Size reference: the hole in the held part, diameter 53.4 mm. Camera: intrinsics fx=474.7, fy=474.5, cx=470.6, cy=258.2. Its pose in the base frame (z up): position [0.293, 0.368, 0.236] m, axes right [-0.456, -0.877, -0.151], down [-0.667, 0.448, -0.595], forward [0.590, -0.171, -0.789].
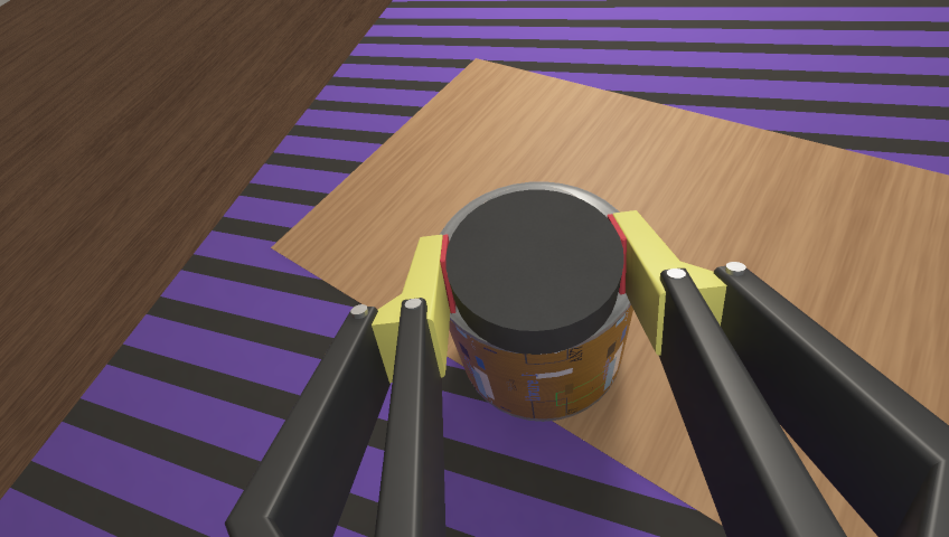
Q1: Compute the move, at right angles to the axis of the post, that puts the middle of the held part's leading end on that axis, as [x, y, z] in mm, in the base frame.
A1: [23.6, -12.9, 0.0]
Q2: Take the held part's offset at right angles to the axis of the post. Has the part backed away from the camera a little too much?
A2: No
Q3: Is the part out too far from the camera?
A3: No
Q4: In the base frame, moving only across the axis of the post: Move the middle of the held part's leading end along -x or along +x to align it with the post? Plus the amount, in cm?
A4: +x, 2.4 cm
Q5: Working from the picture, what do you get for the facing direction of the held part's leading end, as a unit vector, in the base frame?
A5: [0.01, 0.02, -1.00]
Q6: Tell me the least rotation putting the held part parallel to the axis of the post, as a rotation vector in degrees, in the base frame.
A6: [-1, 1, 0]
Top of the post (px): (530,230)
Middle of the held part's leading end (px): (533,280)
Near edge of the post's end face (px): (534,283)
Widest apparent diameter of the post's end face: 129 px
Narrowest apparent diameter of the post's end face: 98 px
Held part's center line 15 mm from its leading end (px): (532,253)
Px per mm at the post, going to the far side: 2.0
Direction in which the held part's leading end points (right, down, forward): [0.13, 0.60, 0.79]
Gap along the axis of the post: 0.6 cm
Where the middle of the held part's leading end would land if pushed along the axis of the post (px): (534,289)
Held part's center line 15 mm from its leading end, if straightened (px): (531,253)
